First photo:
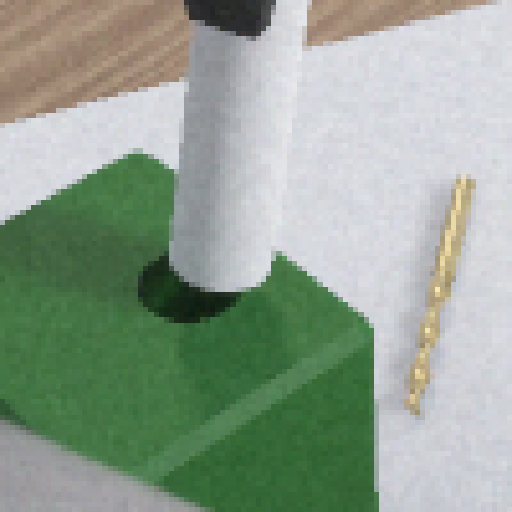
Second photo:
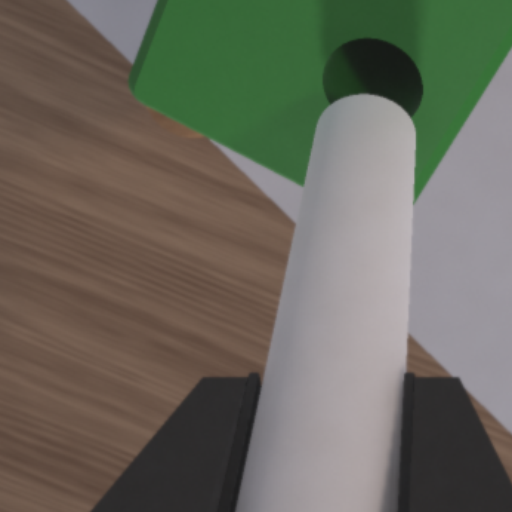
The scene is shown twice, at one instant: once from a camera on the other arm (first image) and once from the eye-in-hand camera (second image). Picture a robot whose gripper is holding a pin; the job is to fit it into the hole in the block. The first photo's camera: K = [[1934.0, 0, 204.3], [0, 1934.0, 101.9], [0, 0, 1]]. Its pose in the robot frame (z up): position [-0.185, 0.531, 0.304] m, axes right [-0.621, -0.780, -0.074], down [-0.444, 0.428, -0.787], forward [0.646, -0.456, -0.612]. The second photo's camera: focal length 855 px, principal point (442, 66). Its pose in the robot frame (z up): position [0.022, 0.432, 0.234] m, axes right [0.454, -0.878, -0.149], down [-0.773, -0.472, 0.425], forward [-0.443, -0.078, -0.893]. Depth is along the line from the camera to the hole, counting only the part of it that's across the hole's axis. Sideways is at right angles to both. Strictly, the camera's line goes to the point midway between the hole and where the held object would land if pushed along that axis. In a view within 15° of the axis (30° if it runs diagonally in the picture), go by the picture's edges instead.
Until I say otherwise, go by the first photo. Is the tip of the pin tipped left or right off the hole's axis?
Left
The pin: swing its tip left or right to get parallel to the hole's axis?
Right
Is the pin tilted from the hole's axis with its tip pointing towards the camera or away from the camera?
Towards
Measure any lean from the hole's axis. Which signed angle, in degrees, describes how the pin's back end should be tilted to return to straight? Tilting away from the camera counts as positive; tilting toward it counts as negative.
-4°
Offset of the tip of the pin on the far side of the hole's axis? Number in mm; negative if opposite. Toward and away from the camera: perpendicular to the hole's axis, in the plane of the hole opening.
-2.0
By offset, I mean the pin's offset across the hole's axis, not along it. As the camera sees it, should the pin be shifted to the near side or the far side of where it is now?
the far side
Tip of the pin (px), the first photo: (219, 265)
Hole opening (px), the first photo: (190, 284)
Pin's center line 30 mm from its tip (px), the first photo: (244, 62)
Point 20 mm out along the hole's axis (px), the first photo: (177, 164)
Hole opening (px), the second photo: (372, 85)
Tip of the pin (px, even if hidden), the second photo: (366, 130)
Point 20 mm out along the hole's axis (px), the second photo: (333, 164)
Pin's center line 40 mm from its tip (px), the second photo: (333, 391)
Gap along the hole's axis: 4.5 mm
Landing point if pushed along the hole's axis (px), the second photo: (374, 114)
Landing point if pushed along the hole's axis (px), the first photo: (222, 292)
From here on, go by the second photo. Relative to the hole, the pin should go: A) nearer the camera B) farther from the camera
A
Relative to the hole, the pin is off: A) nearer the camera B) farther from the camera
B
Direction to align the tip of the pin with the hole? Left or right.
Left
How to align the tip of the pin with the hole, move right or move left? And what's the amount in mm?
Left, 1.9 mm
